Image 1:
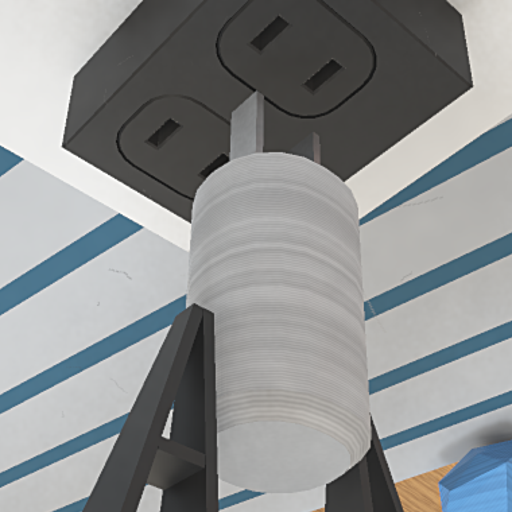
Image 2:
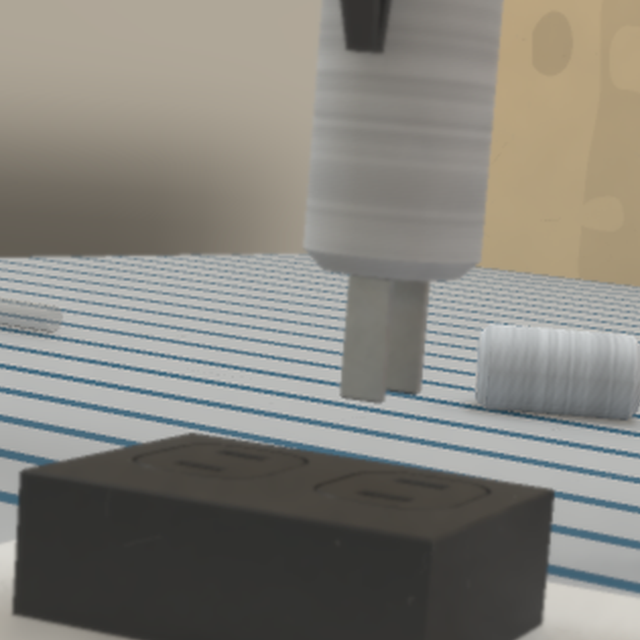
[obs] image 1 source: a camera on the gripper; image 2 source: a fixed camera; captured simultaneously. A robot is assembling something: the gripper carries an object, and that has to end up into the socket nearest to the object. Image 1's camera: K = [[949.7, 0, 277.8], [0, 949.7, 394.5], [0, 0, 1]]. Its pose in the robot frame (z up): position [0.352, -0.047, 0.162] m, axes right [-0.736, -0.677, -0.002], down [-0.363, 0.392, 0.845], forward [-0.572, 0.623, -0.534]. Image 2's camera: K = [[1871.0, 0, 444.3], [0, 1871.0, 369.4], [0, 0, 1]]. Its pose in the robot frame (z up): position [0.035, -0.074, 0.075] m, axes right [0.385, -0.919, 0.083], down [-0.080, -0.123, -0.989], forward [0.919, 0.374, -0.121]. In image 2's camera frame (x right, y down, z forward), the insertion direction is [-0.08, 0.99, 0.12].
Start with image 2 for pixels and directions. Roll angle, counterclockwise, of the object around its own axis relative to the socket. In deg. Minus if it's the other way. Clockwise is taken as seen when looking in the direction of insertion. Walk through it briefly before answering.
Across its leading end, its midline runs from (361, 393) to (400, 399)
Matched to the socket, that would run from (361, 393) to (400, 399)
So it's rolled about 0°
Answer: 0
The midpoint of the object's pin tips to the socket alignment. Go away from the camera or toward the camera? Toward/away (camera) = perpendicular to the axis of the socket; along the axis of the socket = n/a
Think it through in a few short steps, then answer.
Image 2: leading end at (380, 396), socket at (403, 489)
Image 1: leading end at (276, 123), socket at (296, 56)
Let g be the gap along the axis, d the offset away from image 2's camera, and s the offset to the right in image 2
s ≈ -4.3 mm
In image 2 it looks 13.0 mm out along the axis: 0.98 g + 0.19 d = 13.0
In image 1 it looks -3.6 mm across the axis (right is positive): -0.94 d + 0.35 s = -3.6
Solving: g = 12.8 mm, d = 2.2 mm
Answer: toward
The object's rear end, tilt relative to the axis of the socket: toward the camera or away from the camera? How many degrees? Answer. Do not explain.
0°
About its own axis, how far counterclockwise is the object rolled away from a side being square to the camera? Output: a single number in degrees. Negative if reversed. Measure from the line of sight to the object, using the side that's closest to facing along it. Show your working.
Across its leading end, its midline runs from (361, 393) to (400, 399)
Square to the camera, that would run from (358, 394) to (402, 398)
So it's rolled about 24° clockwise
Answer: -24
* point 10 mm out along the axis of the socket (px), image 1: (297, 95)
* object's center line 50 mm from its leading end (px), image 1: (275, 370)
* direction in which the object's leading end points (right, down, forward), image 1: [0.00, -0.85, 0.53]
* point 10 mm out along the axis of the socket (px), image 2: (409, 420)
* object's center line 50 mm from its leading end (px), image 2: (409, 43)
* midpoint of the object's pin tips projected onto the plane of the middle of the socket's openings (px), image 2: (373, 484)
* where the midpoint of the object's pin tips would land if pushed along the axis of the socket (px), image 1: (276, 72)
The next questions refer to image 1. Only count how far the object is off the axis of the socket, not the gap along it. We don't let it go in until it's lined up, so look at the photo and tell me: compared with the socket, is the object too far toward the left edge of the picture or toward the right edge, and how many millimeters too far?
Toward the left edge, 3.6 mm
